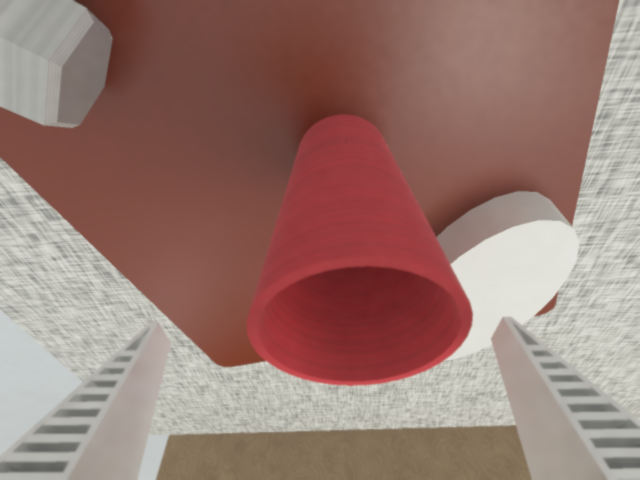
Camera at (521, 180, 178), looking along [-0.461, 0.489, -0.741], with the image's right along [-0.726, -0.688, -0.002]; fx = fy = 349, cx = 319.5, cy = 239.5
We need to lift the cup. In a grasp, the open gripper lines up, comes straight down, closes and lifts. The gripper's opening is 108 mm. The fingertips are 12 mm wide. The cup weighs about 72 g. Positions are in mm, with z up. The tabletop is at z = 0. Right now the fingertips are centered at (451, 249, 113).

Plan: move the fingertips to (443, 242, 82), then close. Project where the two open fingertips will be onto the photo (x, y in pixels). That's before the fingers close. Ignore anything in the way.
(218, 265) and (492, 260)

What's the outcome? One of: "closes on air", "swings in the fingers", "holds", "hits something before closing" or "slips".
holds

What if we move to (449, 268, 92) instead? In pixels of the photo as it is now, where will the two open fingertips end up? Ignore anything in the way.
(166, 307) and (435, 303)

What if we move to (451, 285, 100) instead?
(134, 340) and (401, 336)

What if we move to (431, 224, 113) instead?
(259, 325) and (601, 320)

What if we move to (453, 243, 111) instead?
(169, 317) and (508, 311)

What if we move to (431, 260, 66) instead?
(226, 272) and (457, 267)

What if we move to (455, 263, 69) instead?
(174, 254) and (422, 250)

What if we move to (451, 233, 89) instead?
(207, 257) and (513, 251)
